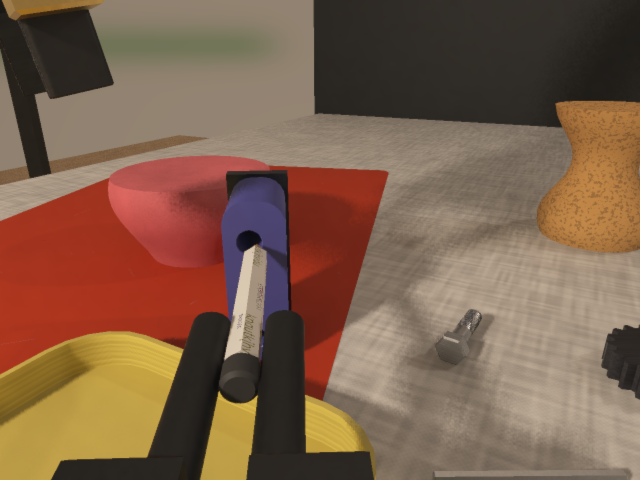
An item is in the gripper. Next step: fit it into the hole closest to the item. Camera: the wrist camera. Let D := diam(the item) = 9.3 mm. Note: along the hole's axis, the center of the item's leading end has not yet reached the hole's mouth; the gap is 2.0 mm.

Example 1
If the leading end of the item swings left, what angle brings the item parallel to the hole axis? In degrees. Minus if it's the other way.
0
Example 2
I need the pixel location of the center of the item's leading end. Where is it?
(257, 244)
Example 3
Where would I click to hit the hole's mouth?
(249, 242)
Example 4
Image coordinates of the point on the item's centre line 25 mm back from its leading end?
(253, 272)
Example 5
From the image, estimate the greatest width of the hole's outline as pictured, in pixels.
25
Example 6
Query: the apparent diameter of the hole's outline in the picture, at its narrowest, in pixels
23
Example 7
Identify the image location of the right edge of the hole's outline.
(261, 244)
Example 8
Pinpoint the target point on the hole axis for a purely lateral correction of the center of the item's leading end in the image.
(249, 244)
